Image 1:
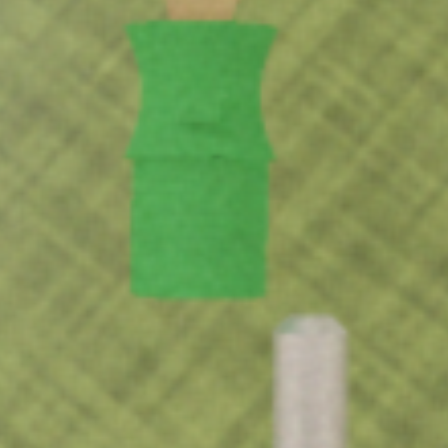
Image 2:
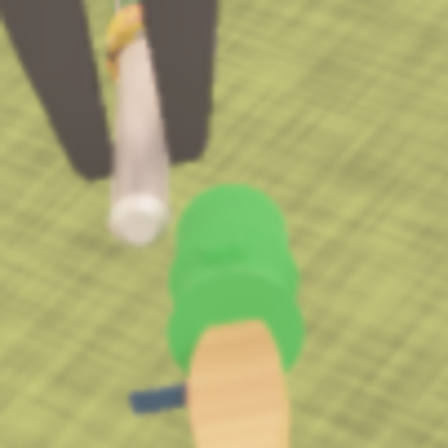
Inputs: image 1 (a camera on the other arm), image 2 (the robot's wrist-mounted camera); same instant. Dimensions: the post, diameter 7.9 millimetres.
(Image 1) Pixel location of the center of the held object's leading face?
[199, 295]
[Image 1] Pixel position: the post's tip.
[310, 317]
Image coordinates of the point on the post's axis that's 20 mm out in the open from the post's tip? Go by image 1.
[311, 121]
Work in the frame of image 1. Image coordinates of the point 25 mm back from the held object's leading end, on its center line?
[201, 52]
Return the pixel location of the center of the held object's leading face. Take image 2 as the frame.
[231, 233]
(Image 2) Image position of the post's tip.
[139, 227]
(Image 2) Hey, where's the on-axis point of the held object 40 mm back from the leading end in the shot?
[238, 386]
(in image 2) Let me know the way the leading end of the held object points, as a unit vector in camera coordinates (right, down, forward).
[0.02, -0.50, 0.87]
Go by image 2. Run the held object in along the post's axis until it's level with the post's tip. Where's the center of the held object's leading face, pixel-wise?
[230, 227]
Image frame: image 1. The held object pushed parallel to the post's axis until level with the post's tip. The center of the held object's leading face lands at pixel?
[199, 315]
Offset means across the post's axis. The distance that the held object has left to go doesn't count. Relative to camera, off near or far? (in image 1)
Far
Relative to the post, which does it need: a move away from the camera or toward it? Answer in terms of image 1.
toward
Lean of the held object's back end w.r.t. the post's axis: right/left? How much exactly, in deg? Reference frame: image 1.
right, 1°
